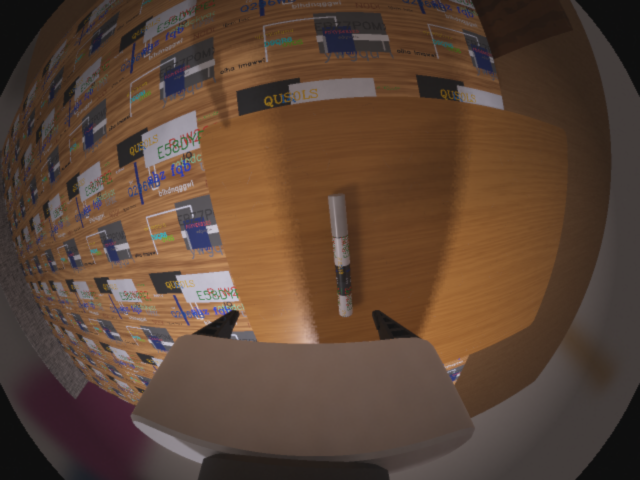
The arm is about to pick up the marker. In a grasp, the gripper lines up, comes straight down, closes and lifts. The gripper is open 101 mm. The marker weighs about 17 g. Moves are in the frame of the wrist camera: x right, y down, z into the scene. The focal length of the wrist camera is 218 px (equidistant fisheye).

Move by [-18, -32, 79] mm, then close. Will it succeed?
No

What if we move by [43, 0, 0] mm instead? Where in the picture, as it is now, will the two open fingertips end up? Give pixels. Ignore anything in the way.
[294, 315] and [423, 308]

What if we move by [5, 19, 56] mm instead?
[264, 312] and [363, 312]

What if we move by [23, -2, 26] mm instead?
[274, 302] and [390, 299]

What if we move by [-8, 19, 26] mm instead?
[242, 322] and [354, 323]
